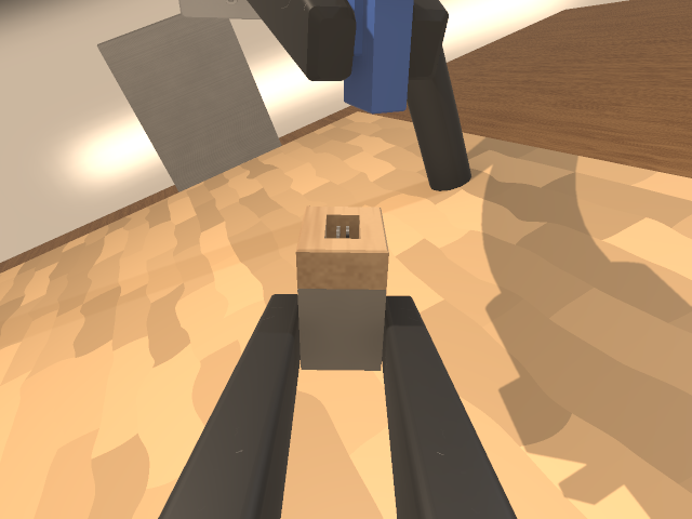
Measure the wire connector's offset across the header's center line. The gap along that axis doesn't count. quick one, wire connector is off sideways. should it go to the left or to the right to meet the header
to the left
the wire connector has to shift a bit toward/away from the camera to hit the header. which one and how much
away, 3.0 mm
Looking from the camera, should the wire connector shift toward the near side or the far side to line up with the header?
Far side
